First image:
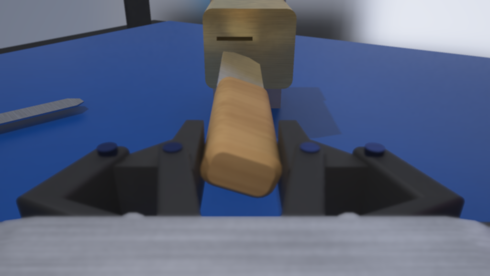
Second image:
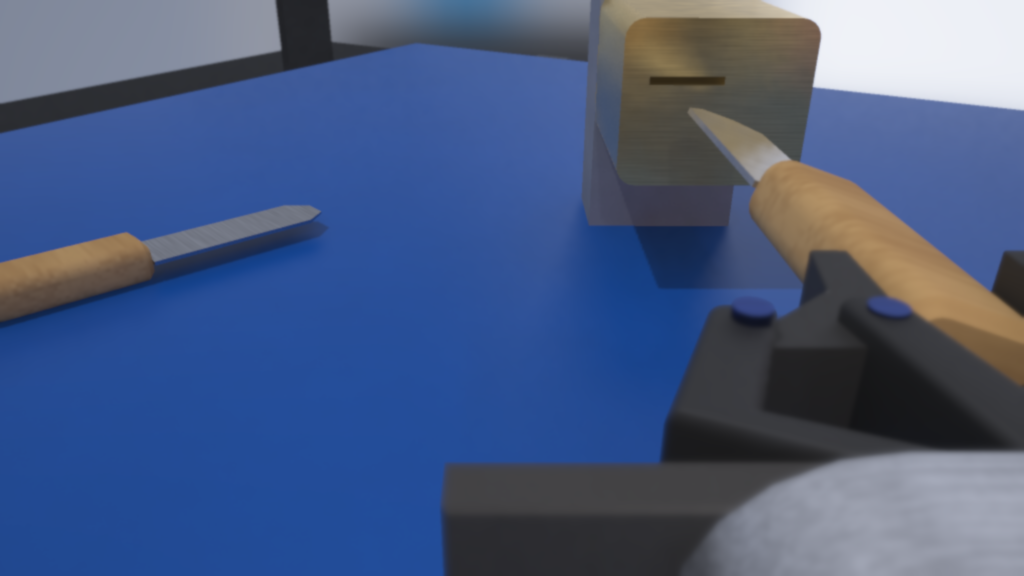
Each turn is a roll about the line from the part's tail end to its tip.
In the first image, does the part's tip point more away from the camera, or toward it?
away
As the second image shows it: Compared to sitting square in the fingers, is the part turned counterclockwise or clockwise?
clockwise
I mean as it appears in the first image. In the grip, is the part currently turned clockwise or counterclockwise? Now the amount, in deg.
clockwise, 19°
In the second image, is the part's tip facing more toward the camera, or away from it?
away
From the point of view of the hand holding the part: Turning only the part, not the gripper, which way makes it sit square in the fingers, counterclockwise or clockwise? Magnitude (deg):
counterclockwise, 19°
